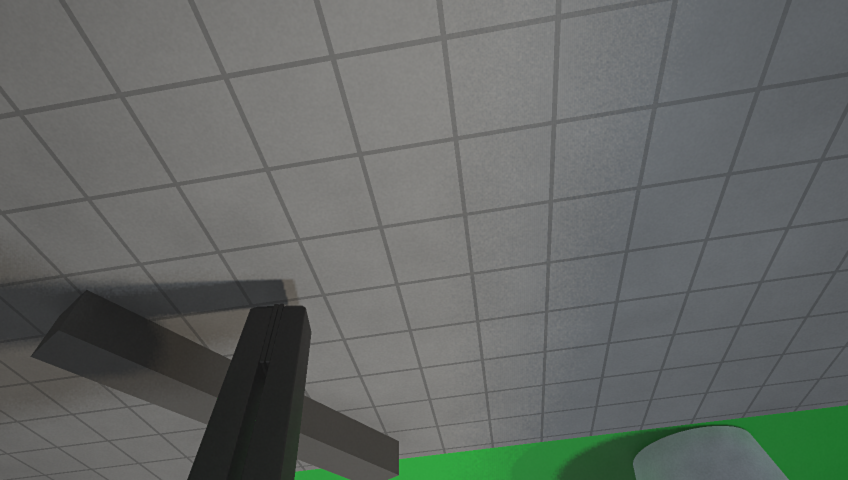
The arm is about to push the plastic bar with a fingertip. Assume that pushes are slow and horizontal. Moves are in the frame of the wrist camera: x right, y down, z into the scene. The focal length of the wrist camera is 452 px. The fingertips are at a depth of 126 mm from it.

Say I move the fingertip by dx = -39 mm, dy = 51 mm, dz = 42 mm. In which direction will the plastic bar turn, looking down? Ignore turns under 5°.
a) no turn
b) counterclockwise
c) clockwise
b

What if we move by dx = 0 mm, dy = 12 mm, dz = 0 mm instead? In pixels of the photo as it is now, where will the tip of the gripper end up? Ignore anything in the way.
(283, 358)

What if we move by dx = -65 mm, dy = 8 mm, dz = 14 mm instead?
(87, 334)

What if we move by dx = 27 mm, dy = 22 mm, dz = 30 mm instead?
(387, 364)
